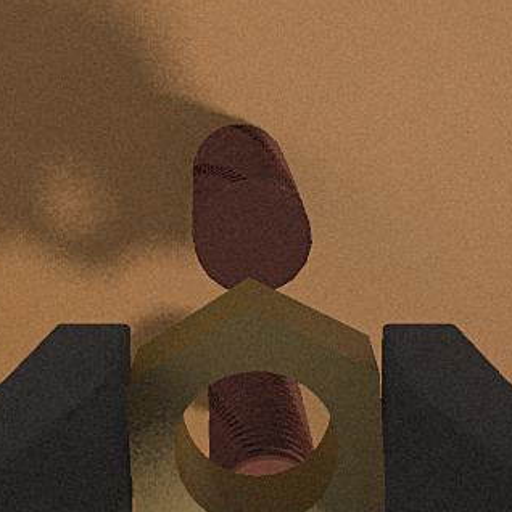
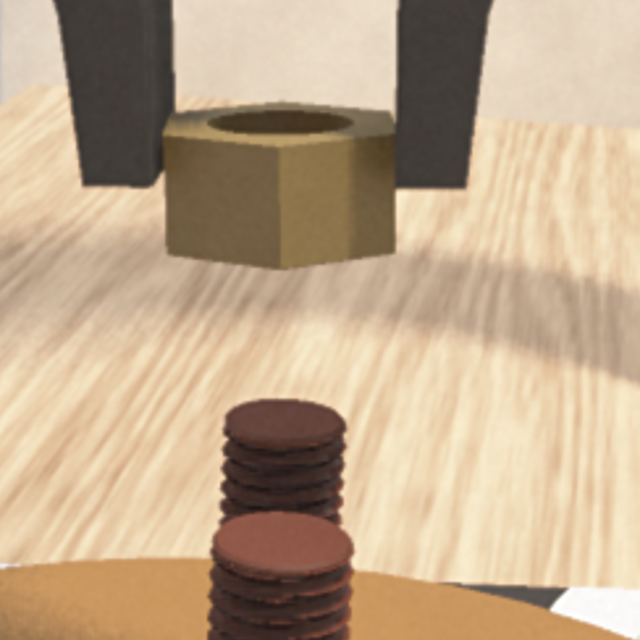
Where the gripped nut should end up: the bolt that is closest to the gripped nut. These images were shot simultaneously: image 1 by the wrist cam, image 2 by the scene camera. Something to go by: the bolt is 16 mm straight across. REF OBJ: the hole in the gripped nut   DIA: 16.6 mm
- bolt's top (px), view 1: x=252, y=239
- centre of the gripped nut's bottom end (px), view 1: x=256, y=405
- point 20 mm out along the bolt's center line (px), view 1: x=260, y=280
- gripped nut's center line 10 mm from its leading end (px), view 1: x=256, y=437
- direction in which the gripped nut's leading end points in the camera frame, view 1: [0.00, -0.14, 0.99]
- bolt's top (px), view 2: x=285, y=417
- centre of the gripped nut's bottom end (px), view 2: x=281, y=240
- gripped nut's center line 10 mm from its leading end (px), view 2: x=280, y=154
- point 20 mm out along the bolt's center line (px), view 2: x=292, y=262
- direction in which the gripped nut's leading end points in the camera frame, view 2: [0.00, 0.95, 0.32]
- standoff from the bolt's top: 26.2 mm
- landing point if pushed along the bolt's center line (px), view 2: x=272, y=453
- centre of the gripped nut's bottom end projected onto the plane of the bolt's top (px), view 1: x=247, y=332
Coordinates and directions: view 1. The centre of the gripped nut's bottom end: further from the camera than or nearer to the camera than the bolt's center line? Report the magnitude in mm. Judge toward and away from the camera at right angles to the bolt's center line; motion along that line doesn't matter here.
further, 12.5 mm
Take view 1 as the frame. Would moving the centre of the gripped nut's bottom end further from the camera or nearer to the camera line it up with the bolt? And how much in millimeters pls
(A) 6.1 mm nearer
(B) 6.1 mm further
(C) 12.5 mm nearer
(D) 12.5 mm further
C
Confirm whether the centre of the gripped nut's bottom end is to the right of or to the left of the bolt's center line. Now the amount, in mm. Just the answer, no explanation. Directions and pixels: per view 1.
left, 2.6 mm
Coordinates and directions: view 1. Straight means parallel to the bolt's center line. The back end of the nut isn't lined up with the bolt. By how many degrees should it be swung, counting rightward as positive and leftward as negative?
+3°
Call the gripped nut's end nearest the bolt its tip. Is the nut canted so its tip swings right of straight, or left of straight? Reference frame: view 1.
Right
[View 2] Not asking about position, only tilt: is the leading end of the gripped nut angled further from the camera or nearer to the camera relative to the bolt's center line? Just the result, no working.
nearer
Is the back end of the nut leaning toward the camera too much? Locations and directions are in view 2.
No
